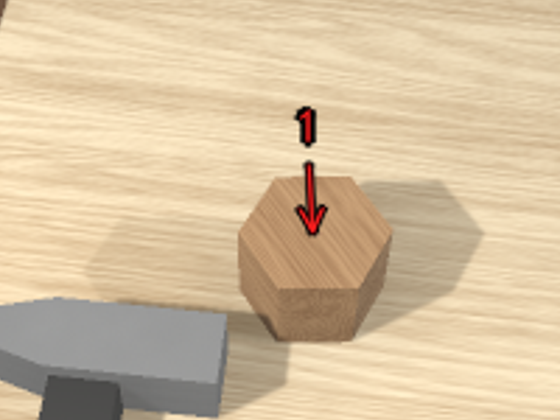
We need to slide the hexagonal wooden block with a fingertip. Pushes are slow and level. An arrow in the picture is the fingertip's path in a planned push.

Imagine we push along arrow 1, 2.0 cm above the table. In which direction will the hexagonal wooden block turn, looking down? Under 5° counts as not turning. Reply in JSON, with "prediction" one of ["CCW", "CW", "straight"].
{"prediction": "straight"}
